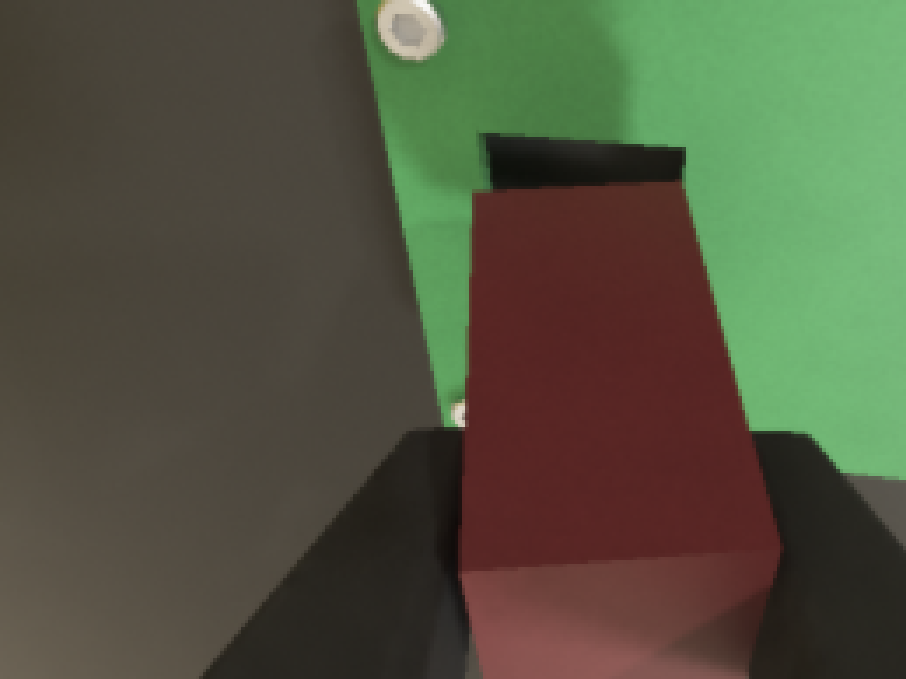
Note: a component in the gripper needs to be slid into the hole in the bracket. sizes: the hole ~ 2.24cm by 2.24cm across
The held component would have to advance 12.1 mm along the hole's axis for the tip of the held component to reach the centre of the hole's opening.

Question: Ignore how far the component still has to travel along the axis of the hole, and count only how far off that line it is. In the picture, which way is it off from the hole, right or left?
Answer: right
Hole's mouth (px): (581, 225)
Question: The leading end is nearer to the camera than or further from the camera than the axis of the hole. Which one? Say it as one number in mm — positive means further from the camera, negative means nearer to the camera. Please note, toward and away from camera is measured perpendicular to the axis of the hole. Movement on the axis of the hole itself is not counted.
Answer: -4.2
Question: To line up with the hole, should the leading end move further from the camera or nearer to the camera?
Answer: Further
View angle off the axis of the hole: 38 deg
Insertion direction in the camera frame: [0.15, -0.70, 0.69]
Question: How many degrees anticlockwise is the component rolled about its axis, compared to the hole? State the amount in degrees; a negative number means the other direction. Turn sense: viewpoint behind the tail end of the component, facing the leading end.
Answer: 0
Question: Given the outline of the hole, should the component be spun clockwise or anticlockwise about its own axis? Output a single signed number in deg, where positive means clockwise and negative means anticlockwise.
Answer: 0
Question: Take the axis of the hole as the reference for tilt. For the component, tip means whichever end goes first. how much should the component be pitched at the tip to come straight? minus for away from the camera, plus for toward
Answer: +3°
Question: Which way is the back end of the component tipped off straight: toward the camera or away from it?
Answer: The back end is tipped toward the camera.
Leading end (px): (580, 267)
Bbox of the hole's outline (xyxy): [476, 132, 686, 306]
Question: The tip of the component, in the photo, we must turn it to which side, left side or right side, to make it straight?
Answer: right
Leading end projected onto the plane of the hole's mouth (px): (597, 198)
